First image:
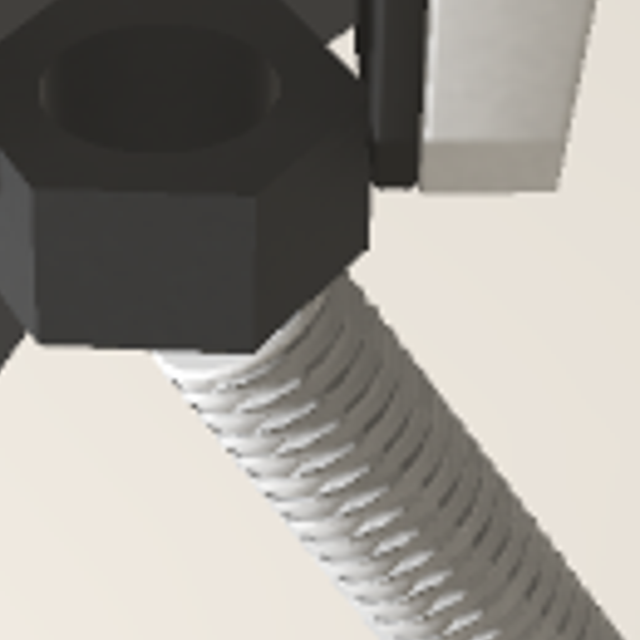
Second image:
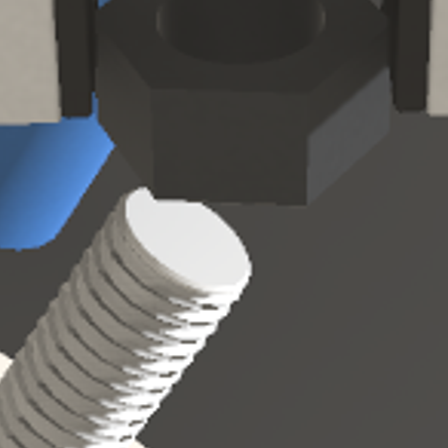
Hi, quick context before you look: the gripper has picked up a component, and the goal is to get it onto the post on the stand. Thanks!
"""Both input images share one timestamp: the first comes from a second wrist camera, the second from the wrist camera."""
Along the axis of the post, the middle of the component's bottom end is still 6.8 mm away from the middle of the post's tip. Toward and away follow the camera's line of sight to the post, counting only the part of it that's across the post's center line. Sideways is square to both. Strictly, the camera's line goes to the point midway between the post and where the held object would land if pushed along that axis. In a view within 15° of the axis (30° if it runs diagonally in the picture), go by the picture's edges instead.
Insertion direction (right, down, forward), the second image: [-0.45, 0.72, 0.52]
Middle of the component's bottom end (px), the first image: (160,245)
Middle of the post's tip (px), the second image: (187,236)
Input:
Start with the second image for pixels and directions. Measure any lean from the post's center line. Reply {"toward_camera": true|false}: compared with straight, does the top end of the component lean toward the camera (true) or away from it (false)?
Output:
{"toward_camera": true}
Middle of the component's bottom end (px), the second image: (241,130)
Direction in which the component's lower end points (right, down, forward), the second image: [0.07, 0.81, 0.58]
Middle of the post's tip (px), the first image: (236,297)
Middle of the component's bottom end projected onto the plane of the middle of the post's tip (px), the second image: (188,207)
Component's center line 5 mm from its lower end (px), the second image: (240,65)
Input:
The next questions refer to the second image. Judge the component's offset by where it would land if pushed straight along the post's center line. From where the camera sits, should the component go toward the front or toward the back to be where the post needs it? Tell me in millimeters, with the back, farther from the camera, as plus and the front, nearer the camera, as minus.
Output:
-3 mm
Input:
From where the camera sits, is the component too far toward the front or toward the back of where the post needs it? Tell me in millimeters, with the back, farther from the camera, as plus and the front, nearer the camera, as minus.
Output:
+3 mm
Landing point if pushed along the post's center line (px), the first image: (237,344)
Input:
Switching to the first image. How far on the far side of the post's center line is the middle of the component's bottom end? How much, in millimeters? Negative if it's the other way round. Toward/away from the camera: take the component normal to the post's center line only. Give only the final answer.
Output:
-3
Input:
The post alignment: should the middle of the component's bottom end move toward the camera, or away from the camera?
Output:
Away
